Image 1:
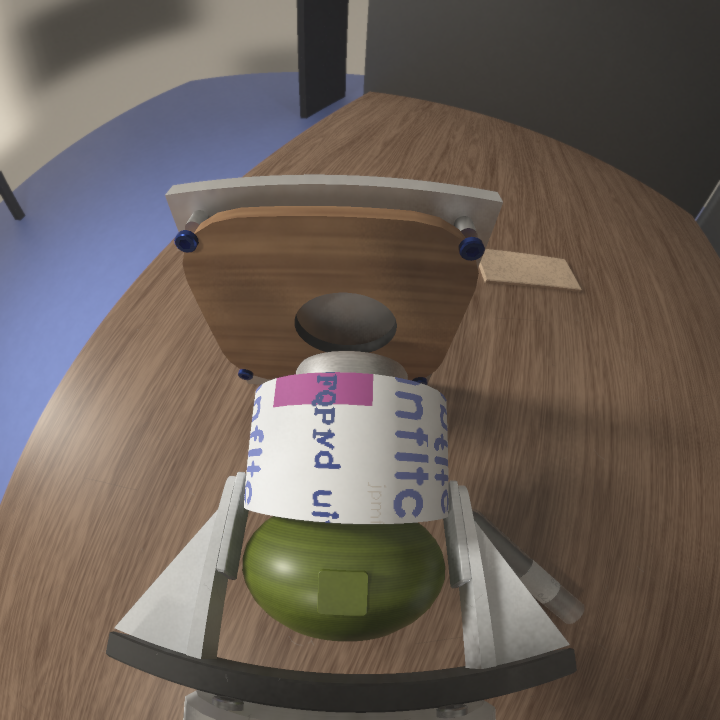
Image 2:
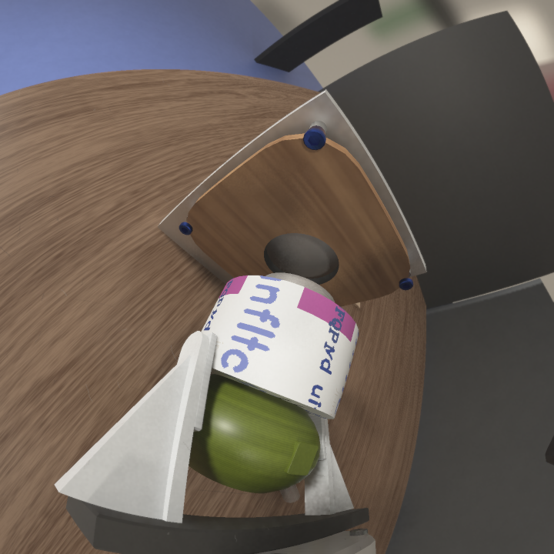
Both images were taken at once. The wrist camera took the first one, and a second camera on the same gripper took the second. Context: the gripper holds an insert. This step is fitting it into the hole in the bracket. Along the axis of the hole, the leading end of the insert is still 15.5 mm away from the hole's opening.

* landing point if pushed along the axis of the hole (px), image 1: (354, 328)
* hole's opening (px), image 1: (345, 327)
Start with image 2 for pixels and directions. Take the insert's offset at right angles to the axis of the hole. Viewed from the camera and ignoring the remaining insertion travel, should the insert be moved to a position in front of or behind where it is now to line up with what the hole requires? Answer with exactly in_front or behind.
in_front
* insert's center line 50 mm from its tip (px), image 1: (344, 557)
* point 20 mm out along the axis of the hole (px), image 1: (341, 386)
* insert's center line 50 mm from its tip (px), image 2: (245, 425)
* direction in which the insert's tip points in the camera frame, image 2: [0.35, -0.80, 0.49]
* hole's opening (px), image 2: (300, 262)
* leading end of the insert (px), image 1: (352, 372)
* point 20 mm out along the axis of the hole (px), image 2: (290, 302)
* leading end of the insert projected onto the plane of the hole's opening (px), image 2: (304, 266)
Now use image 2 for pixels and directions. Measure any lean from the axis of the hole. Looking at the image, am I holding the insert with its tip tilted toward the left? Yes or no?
No
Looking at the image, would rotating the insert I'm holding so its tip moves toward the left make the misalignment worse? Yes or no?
No
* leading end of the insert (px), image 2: (297, 296)
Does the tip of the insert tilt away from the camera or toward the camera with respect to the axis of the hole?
toward
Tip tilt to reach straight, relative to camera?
6° away from the camera.
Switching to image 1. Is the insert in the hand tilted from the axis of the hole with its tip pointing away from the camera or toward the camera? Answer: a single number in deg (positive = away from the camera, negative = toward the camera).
-9
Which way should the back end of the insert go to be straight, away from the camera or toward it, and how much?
Toward the camera, 9 degrees.
